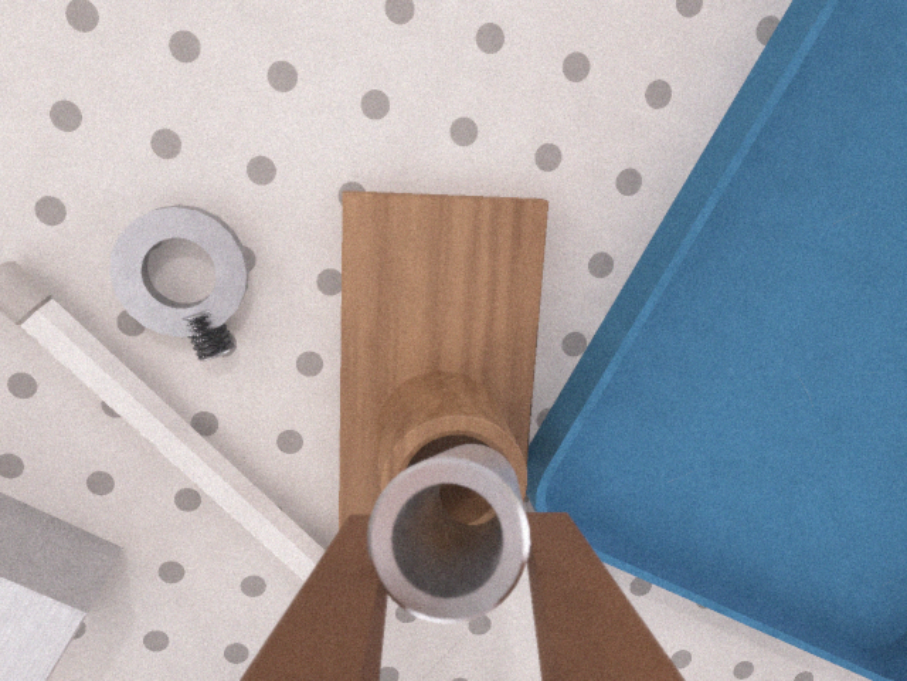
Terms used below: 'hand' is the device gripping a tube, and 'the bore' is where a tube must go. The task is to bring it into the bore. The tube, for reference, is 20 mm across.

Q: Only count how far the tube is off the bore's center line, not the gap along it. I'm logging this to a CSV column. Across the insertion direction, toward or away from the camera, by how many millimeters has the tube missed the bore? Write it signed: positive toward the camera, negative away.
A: 2.2
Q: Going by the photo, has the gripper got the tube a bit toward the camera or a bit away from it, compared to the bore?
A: A bit toward the camera, 2.2 mm.
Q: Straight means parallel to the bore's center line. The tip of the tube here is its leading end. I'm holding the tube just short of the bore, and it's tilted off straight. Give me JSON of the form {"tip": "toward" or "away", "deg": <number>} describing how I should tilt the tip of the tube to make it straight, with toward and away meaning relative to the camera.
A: {"tip": "toward", "deg": 25}
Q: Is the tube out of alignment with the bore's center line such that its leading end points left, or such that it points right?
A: right
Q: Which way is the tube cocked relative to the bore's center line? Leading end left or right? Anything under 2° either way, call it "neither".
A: right
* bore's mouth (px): (455, 485)
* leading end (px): (471, 491)
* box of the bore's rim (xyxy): [404, 438, 505, 530]
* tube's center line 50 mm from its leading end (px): (457, 520)
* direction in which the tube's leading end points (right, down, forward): [0.07, 0.11, 0.99]
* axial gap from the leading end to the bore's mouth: 9.3 mm
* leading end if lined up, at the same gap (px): (460, 505)
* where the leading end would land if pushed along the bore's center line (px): (465, 472)
